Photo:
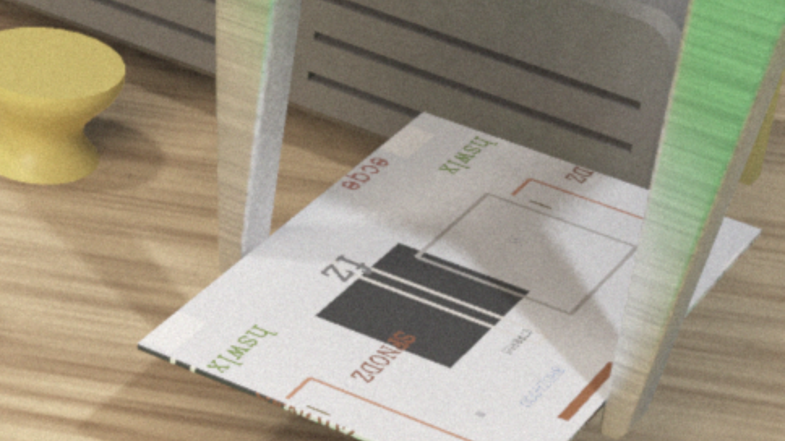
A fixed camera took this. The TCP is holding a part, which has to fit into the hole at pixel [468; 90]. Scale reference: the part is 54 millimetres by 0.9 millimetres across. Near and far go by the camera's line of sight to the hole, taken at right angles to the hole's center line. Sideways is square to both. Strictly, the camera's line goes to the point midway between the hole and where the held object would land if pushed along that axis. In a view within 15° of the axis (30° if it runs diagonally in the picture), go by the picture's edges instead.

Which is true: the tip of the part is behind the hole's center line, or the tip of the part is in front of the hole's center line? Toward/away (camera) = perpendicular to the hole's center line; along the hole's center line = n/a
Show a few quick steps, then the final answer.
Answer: Leading end at [588, 171], hole at [468, 90]
Gap along the axis ≈ 11.2 mm
Pushed straight in, it lands at [619, 144]
Its miss has a component of 82.5 px toward the viewer
Scale that way ≈ 5.59 px/mm
Offset = 82.5 / 5.59 = 14.8 mm
=> In front
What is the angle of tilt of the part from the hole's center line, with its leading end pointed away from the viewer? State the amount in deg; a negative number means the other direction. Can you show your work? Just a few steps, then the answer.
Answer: Leading end at [588, 171]
50 mm back along its center line: [442, 307]
If it were straight, that would be at [433, 303]
The difference has a component of 4.9 px toward the viewer
At about 5.96 px/mm, that's 4.9 / 5.96 = 0.8 mm
Its rear end leans asin(0.8 / 50) = 1° that way, so its leading end points away from the viewer
=> 1
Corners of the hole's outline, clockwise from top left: [318, 32], [627, 142], [625, 152], [317, 41]
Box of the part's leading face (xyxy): [431, 114, 753, 231]
